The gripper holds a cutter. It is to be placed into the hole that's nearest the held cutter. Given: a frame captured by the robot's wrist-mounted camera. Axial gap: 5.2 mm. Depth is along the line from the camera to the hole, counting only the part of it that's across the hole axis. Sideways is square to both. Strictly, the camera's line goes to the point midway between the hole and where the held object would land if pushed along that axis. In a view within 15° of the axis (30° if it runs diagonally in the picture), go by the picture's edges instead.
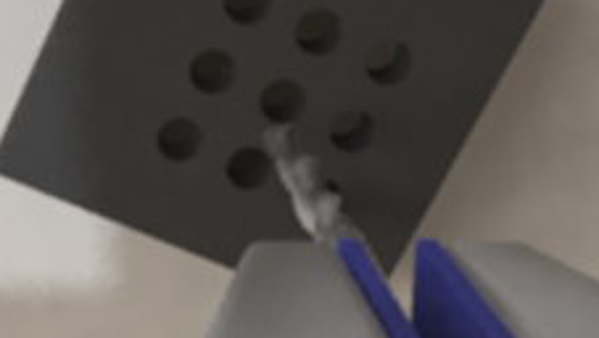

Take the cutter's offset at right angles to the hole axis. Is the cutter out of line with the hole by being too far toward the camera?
No

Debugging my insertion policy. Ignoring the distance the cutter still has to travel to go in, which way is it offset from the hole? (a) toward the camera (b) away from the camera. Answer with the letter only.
b

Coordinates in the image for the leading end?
(282, 132)

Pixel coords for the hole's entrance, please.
(283, 101)

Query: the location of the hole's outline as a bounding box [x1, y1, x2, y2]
[259, 79, 306, 124]

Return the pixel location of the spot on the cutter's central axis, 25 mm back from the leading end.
(324, 216)

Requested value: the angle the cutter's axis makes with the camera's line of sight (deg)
20.1°

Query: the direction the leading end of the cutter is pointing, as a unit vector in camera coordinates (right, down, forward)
[0.00, -0.29, 0.96]

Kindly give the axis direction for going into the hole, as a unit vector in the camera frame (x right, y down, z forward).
[0.00, -0.30, 0.95]

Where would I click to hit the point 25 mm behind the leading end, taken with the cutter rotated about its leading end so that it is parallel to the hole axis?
(325, 220)

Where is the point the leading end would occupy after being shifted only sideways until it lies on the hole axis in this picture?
(290, 116)

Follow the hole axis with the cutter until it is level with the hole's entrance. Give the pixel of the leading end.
(274, 118)

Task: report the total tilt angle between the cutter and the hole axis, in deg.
0.9°
